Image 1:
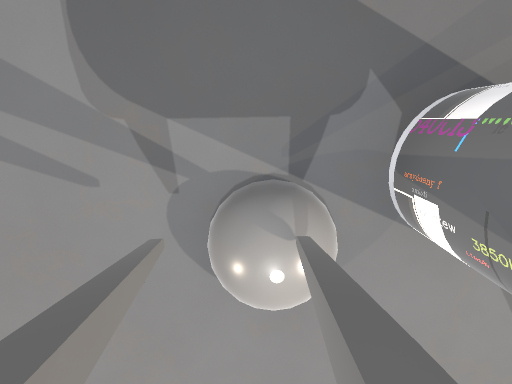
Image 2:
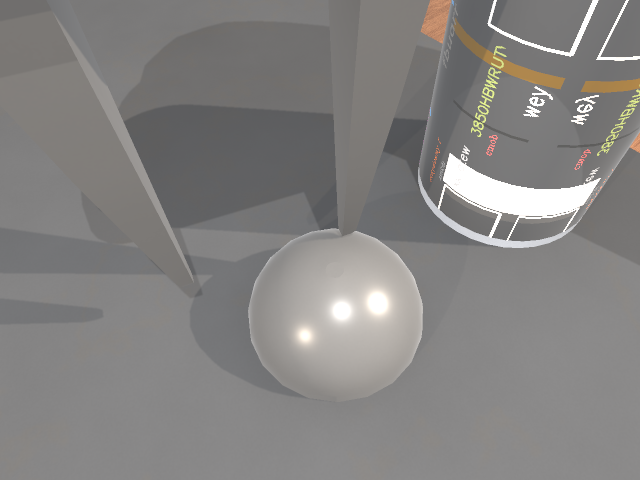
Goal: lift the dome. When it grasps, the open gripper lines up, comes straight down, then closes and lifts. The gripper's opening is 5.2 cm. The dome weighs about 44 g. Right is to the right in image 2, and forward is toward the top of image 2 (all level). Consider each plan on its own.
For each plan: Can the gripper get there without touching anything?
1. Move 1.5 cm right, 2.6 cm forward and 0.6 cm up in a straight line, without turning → Yes
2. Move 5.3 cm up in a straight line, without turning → Yes
